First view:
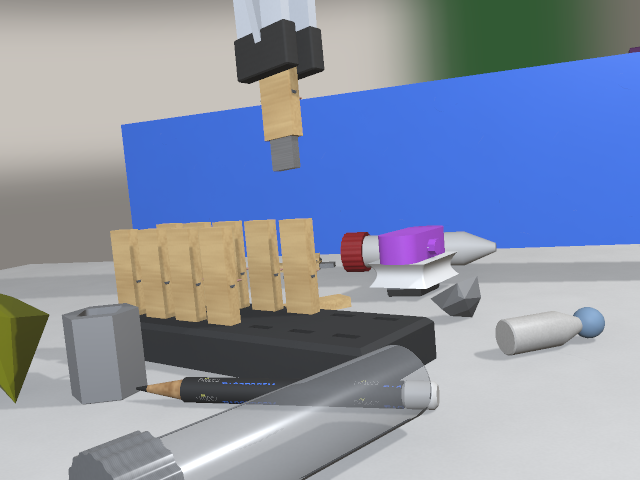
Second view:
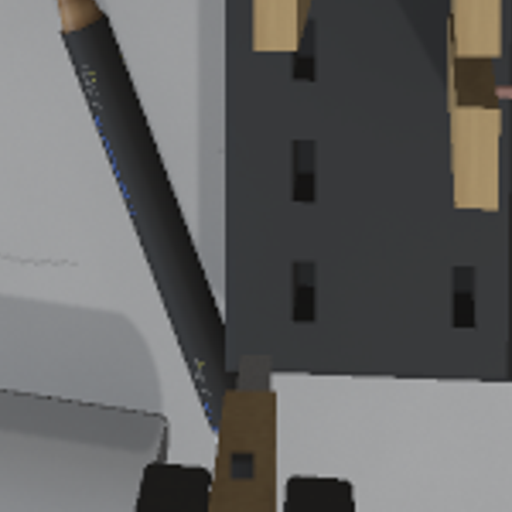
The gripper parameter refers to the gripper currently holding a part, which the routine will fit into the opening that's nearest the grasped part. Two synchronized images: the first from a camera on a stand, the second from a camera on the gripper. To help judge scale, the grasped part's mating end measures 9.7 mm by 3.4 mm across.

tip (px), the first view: (286, 169)
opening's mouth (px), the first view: (301, 331)
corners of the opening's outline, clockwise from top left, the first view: (287, 331), (293, 328), (315, 331), (309, 333)
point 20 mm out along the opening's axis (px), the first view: (296, 274)
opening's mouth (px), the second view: (303, 171)
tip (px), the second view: (256, 396)
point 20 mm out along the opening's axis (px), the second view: (290, 234)
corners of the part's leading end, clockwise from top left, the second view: (241, 354), (271, 354), (270, 437), (241, 437)
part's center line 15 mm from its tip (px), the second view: (248, 479)
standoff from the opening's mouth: 56 mm
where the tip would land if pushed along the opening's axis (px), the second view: (303, 170)
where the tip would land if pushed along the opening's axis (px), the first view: (301, 331)

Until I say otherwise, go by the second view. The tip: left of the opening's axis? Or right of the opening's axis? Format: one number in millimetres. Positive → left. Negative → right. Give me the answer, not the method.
0

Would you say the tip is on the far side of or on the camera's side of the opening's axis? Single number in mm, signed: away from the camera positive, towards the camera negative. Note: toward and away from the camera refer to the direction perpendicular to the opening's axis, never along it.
0

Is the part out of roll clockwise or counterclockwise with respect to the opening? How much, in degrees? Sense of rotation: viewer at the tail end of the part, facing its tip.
0°

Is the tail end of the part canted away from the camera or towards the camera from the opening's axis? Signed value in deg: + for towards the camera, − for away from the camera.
5

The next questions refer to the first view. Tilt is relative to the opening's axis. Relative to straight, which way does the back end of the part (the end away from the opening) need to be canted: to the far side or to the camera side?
Camera side

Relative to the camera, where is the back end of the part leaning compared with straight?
Away from the camera
